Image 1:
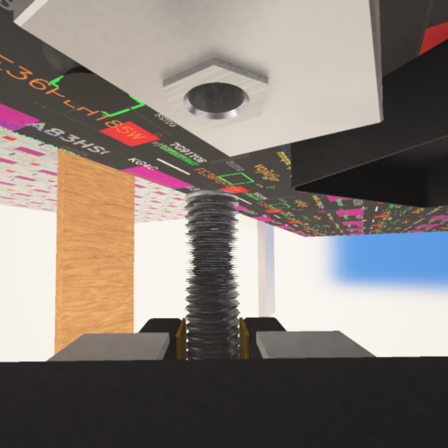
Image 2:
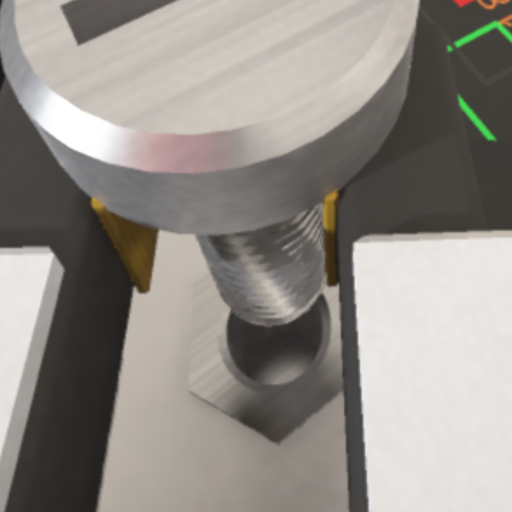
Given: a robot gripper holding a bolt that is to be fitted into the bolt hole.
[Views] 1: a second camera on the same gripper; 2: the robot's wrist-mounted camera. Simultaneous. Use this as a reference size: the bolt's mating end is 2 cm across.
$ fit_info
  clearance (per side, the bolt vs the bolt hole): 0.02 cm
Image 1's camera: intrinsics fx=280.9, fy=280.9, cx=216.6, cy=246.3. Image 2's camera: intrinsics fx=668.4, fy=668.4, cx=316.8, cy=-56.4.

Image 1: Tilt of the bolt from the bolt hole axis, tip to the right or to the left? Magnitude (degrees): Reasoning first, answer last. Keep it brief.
Tip at (211, 195)
50 mm back along its center line: (212, 337)
If it were straight, that would be at (212, 337)
The difference has a component of 0.0 px to the right
At about 2.85 px/mm, that's 0.0 / 2.85 = 0.0 mm
Its rear end leans asin(0.0 / 50) = 0° that way
Answer: 0°
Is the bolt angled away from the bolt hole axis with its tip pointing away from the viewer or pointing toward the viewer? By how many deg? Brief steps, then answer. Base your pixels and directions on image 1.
Tip at (211, 195)
50 mm back along its center line: (212, 337)
If it were straight, that would be at (212, 337)
The difference has a component of 0.0 px toward the viewer
At about 0.79 px/mm, that's 0.0 / 0.79 = 0.0 mm
Its rear end leans asin(0.0 / 50) = 0° that way
Answer: 0°
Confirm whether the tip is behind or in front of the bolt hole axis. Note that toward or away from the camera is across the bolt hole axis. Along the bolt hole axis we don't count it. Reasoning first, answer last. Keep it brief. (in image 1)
Image 1: tip at (211, 195), bolt hole at (216, 103)
Image 2: tip at (271, 264), bolt hole at (274, 325)
Let g be the gap along the axis, d the offset away from image 1's camera, and s the offset to the right in image 1
s ≈ -1.9 mm
In image 1 it looks 29.6 mm out along the axis: 0.87 g + 0.49 d = 29.6
In image 2 it looks 8.9 mm out along the axis: 0.26 g + 0.93 d + 0.26 s = 8.9
Solving: g = 33.6 mm, d = 0.7 mm
Answer: behind
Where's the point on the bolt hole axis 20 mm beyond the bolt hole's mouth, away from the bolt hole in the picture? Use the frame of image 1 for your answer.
(216, 157)
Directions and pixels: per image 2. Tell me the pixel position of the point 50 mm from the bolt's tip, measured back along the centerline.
(241, 117)
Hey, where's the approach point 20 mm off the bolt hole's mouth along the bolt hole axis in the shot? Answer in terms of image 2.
(266, 294)
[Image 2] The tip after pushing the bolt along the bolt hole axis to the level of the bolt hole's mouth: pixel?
(283, 321)
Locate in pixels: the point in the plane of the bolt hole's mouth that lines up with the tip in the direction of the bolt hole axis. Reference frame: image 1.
(211, 104)
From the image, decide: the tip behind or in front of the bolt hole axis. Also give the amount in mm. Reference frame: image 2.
behind, 0.1 mm
